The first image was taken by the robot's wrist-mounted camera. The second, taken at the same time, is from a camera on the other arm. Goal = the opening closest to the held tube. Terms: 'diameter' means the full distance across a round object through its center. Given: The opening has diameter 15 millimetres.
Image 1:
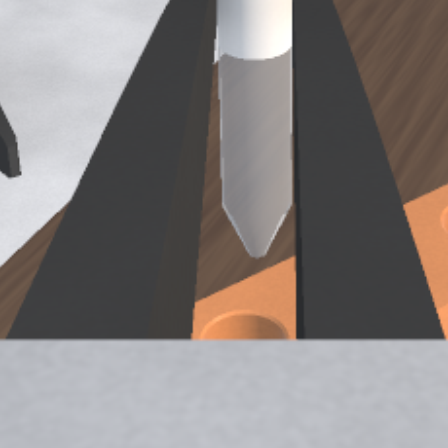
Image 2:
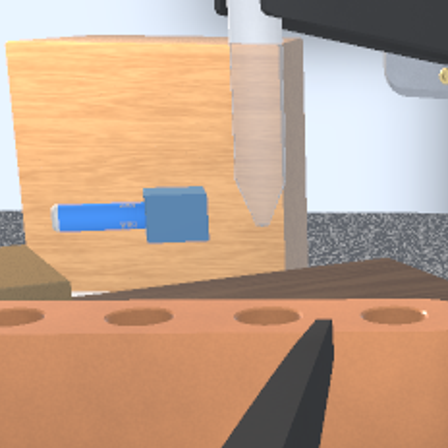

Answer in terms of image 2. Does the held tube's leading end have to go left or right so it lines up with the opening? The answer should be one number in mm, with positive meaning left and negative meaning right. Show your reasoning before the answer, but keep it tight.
Bottom at (262, 225), opening at (268, 315)
Gap along the axis ≈ 20.7 mm
Pushed straight in, it lands at (265, 312)
Its miss has a component of 2.8 px left
Scale that way ≈ 4.32 px/mm
Offset = 2.8 / 4.32 = 0.6 mm
Answer: -0.6
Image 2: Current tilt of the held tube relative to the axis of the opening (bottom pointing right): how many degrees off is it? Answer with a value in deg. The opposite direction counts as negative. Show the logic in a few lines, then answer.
Bottom at (262, 225)
30 mm back along its center line: (257, 90)
If it were straight, that would be at (257, 90)
The difference has a component of 0.0 px right
At about 4.58 px/mm, that's 0.0 / 4.58 = 0.0 mm
Its tail end leans asin(0.0 / 30) = 0° that way
Answer: 0
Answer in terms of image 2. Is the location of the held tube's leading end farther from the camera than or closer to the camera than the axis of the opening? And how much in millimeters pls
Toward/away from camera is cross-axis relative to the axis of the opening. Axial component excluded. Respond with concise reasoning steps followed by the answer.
Image 2: bottom at (262, 225), opening at (268, 315)
Image 1: bottom at (257, 252), opening at (244, 340)
Let g be the gap along the axis, d the offset away from image 2's camera, and s the offset to the right in image 2
s ≈ -0.7 mm
In image 2 it looks 20.7 mm out along the axis: 0.96 g + 0.27 d = 20.7
In image 1 it looks 14.2 mm out along the axis: 0.75 g - 0.51 d - 0.42 s = 14.2
Solving: g = 20.7 mm, d = 3.1 mm
Answer: farther, 3.1 mm
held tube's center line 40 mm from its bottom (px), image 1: (255, 43)
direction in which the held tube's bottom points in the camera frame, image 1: [0.00, 0.91, 0.42]
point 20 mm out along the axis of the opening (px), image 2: (265, 230)
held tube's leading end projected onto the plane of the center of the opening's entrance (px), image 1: (258, 347)
